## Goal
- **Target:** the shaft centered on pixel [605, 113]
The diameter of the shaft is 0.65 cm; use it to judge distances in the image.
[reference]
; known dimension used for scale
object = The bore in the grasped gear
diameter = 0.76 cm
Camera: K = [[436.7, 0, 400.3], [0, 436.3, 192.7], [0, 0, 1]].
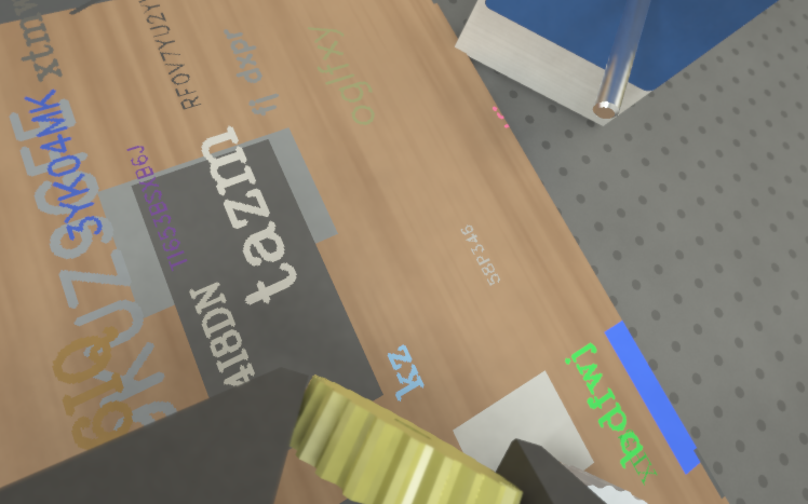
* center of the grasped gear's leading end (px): (412, 428)
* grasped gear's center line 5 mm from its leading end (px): (399, 457)
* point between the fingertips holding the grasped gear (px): (401, 433)
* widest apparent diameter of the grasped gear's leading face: 213 px
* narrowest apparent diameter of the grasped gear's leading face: 12 px
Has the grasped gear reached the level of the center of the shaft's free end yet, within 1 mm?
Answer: no
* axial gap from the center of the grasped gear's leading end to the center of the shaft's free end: 87.1 mm
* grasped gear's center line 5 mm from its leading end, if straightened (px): (400, 458)
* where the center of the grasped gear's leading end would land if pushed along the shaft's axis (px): (548, 70)
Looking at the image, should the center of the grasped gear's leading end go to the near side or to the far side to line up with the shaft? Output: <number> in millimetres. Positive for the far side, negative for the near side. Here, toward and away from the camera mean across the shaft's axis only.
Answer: 10.8
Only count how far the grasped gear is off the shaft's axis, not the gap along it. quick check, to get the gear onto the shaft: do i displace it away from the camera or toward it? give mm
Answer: away from the camera, 10.8 mm
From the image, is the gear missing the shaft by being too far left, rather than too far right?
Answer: Yes
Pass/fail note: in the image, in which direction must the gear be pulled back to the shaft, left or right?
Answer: Right
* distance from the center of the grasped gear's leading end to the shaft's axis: 19.8 mm
